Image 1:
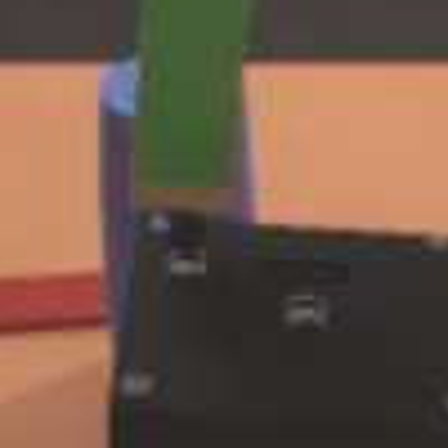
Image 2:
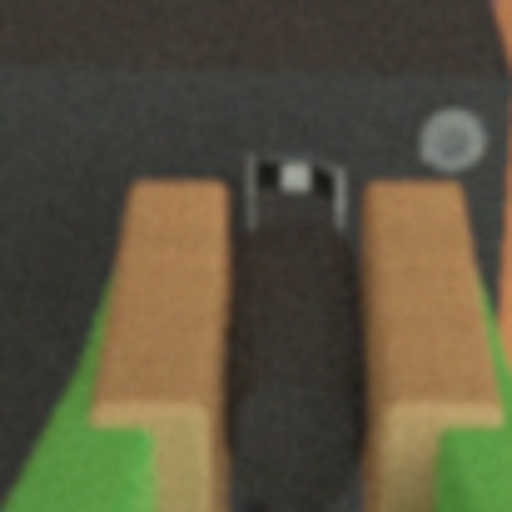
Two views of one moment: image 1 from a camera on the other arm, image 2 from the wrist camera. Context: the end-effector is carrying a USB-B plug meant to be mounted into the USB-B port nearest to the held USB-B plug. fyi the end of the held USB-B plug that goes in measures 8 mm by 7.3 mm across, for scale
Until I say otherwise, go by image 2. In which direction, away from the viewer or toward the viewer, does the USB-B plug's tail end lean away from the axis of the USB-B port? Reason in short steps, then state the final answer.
If it were straight, the USB-B plug would be seen about 27° from end-on
It's seen about 23° from end-on
Its tail end leans 27 - 23 = 4° toward the viewer, so its tip points away from the viewer
So: toward
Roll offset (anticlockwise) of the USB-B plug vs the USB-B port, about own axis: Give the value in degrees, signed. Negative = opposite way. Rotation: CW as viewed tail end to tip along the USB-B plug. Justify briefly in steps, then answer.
Across its tip, its midline runs from (252,231) to (337,231)
Matched to the USB-B port, that would run from (252,230) to (337,232)
So it's rolled about 2° anticlockwise
So: +2
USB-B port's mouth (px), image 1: (186,262)
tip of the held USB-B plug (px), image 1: (187,242)
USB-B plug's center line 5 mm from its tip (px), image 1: (186,223)
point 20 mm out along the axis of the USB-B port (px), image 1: (189,188)
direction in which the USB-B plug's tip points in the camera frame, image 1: [-0.04, 0.90, 0.44]
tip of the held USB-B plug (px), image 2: (295,231)
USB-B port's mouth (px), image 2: (295,202)
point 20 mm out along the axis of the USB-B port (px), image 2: (295,315)
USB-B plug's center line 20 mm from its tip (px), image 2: (295,335)
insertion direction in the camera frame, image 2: [0.00, -0.31, 0.95]
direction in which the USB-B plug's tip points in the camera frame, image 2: [0.00, -0.24, 0.97]
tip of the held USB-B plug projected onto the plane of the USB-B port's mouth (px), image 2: (295,202)
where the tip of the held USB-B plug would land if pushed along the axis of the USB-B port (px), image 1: (186,262)
